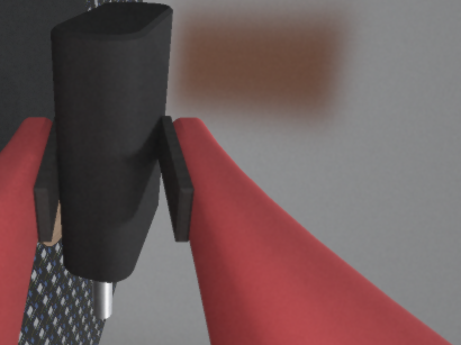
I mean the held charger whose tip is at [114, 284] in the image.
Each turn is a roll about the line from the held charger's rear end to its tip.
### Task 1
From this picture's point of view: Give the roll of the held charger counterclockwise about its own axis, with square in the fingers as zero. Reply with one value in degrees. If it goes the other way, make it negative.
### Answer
-17
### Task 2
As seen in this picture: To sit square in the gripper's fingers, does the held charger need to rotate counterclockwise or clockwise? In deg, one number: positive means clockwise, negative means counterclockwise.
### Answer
-17
